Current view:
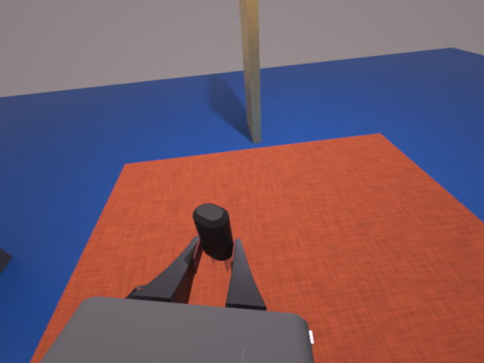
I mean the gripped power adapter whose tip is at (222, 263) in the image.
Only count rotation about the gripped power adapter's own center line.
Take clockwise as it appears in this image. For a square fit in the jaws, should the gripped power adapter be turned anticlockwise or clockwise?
anticlockwise

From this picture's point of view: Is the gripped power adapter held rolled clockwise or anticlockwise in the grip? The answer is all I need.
clockwise

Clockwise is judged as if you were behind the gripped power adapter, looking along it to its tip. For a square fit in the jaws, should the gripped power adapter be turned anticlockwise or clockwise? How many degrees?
anticlockwise, 28°
